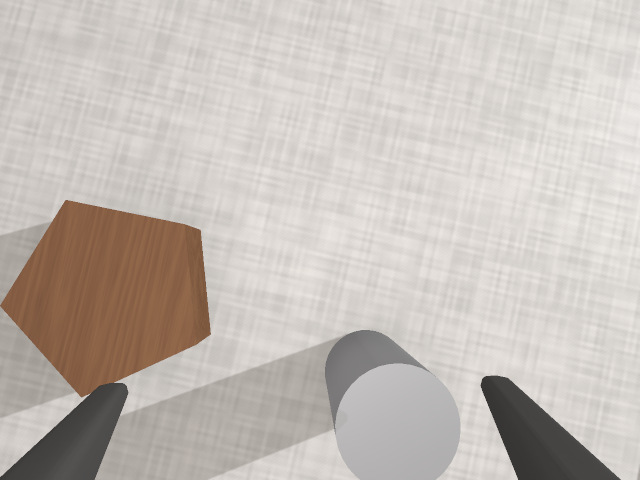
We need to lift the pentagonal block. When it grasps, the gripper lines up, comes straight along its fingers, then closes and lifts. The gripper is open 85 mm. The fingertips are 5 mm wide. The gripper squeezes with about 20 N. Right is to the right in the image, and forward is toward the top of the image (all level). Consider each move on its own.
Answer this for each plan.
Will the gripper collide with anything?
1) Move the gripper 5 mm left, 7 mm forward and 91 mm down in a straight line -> Yes.
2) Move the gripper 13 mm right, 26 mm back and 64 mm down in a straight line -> No.
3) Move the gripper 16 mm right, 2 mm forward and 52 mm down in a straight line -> No.
